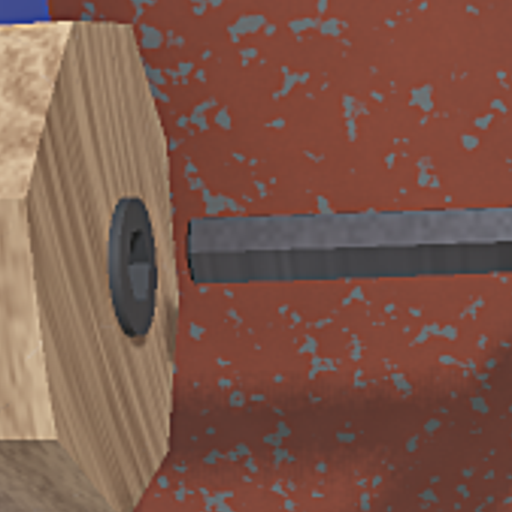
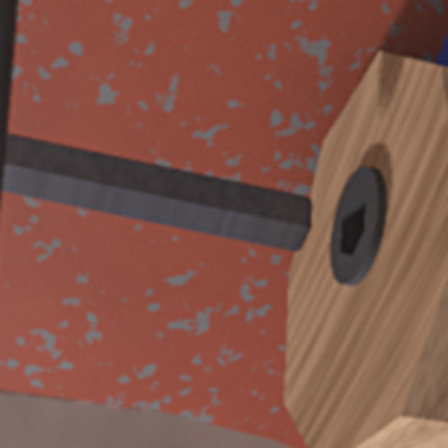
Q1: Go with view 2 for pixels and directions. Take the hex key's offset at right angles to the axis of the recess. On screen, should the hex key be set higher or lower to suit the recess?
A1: higher
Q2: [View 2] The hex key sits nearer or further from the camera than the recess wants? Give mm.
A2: Further, 1 mm.
